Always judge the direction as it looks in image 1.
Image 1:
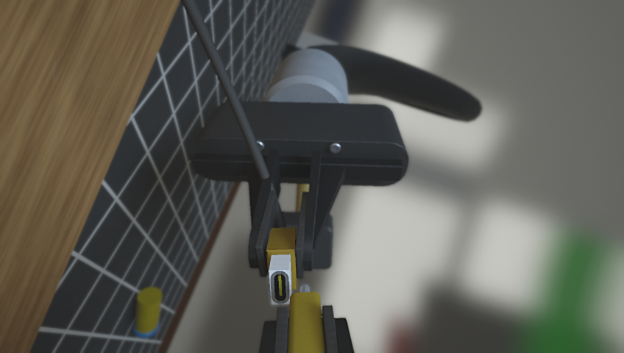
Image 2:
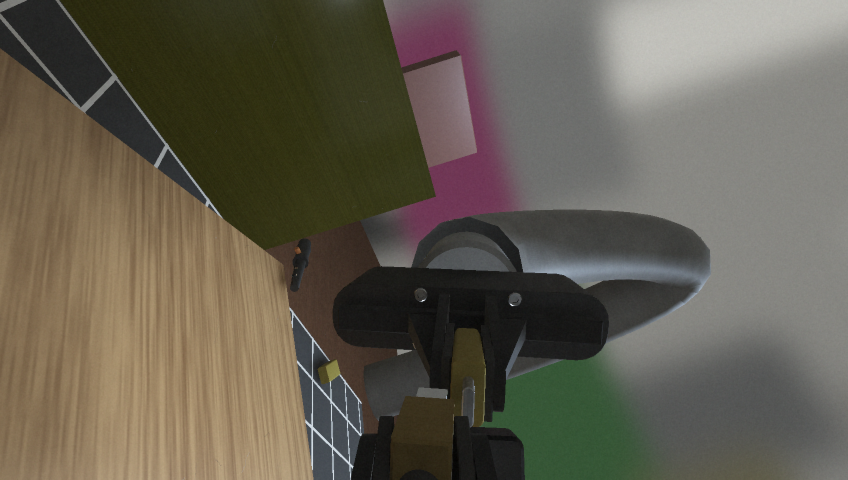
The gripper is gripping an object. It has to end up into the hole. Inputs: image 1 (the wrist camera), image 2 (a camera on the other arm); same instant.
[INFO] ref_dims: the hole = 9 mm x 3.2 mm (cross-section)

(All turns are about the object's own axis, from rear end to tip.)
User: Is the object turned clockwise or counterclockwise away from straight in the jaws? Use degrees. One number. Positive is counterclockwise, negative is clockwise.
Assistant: 0
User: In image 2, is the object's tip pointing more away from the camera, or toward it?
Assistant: Toward
